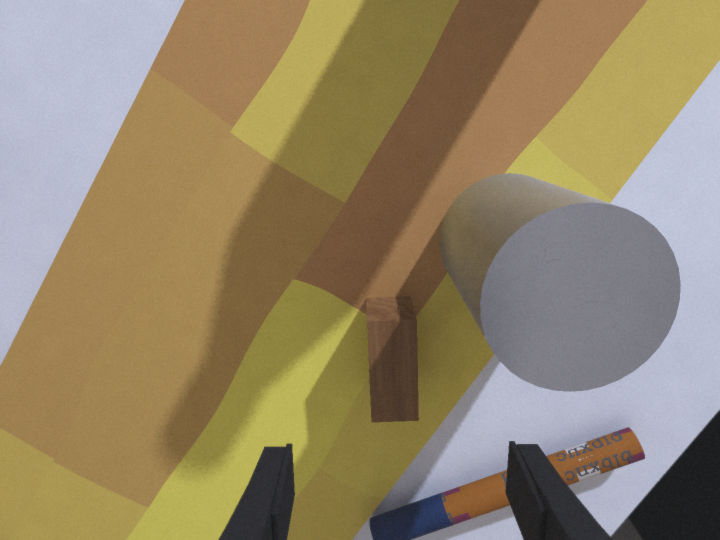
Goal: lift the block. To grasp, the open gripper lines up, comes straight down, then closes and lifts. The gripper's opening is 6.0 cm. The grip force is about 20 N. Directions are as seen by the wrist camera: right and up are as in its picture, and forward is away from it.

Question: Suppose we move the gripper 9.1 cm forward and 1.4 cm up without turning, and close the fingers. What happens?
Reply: It's held firmly, and lifts cleanly.
